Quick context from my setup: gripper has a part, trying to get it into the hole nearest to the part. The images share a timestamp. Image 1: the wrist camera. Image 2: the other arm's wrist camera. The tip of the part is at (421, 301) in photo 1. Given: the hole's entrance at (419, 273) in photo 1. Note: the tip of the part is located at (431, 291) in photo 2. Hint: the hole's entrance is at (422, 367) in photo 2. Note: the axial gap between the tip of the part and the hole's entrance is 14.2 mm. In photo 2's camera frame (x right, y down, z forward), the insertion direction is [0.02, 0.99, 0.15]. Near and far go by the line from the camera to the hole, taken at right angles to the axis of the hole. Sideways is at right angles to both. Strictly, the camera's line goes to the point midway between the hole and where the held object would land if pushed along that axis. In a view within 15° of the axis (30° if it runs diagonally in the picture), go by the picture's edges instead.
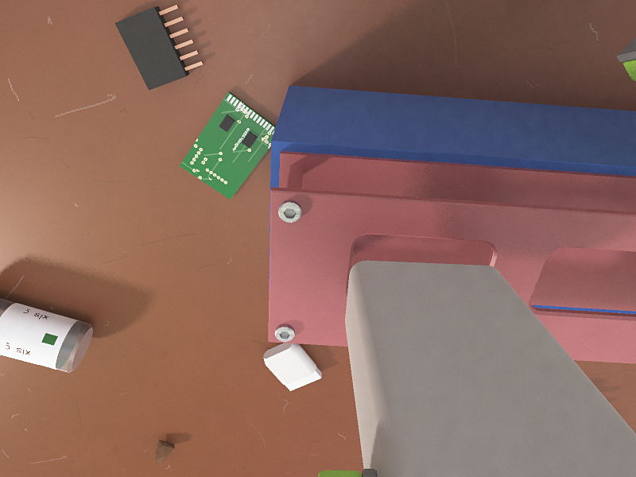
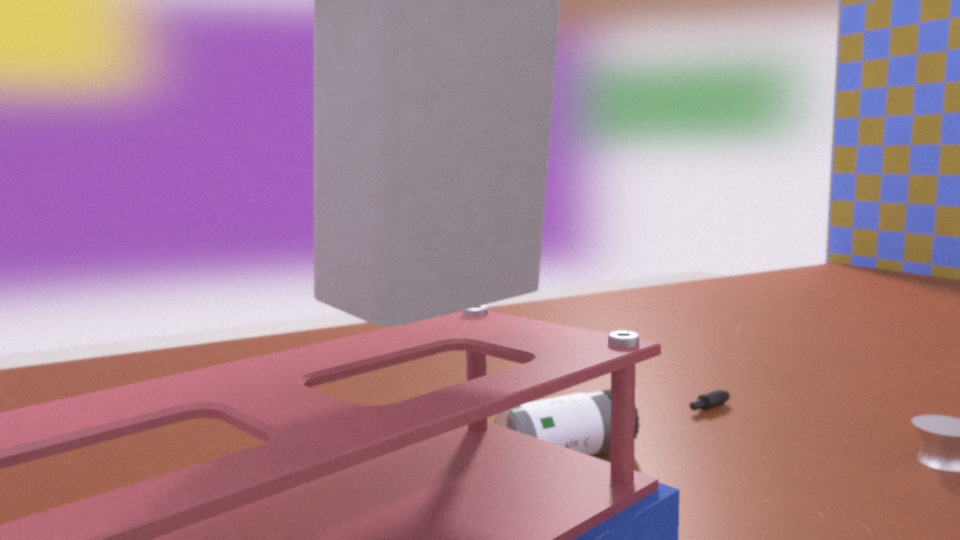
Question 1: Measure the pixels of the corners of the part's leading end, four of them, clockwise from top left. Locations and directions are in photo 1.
(350, 259), (503, 266), (485, 338), (343, 333)
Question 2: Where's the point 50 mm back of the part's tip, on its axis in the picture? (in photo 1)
(489, 457)
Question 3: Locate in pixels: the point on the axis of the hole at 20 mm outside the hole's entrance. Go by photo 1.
(433, 317)
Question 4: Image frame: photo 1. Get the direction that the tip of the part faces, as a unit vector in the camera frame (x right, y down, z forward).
[-0.02, -0.39, 0.92]
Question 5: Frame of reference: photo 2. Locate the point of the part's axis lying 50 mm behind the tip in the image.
(442, 11)
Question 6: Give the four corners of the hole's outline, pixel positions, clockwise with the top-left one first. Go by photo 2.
(293, 378), (458, 337), (540, 356), (372, 407)
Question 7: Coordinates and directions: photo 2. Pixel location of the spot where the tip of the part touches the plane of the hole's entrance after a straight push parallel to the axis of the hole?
(433, 365)
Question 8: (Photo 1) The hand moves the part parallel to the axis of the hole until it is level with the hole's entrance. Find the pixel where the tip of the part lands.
(412, 271)
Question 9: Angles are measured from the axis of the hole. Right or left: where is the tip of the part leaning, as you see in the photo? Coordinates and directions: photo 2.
left
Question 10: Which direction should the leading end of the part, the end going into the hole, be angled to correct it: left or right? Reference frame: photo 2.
right
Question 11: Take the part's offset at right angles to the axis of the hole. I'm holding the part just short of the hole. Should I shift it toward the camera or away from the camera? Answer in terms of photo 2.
I should shift it toward the camera.
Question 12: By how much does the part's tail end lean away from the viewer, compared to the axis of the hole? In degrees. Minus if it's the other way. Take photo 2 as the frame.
-6
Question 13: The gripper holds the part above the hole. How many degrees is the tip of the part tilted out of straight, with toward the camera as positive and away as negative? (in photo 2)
-6°
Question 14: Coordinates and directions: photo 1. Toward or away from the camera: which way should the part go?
Away from the camera
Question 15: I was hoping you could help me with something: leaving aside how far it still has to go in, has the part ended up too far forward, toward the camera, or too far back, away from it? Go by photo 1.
forward
